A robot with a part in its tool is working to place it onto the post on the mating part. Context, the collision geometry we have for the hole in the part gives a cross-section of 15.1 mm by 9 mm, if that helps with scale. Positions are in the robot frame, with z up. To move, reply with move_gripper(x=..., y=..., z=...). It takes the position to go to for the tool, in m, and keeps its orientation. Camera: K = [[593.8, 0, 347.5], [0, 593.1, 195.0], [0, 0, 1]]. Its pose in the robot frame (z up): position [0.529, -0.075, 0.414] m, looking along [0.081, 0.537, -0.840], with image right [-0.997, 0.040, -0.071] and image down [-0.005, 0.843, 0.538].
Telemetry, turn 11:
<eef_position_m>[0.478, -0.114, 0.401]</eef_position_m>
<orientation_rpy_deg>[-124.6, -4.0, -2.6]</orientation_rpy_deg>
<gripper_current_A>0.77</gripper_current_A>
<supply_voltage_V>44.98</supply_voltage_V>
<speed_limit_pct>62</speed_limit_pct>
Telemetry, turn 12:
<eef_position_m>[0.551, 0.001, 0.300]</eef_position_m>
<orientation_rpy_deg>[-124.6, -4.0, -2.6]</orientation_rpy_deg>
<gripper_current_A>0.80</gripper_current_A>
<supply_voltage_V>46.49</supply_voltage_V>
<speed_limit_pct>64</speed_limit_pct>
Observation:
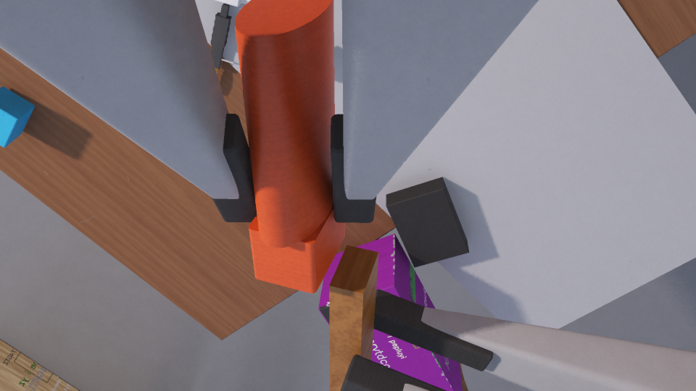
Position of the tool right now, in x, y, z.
[0.551, 0.001, 0.300]
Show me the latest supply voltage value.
46.49 V
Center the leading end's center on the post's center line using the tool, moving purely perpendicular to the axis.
move_gripper(x=0.538, y=0.002, z=0.301)
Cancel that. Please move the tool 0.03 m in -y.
move_gripper(x=0.551, y=-0.029, z=0.300)
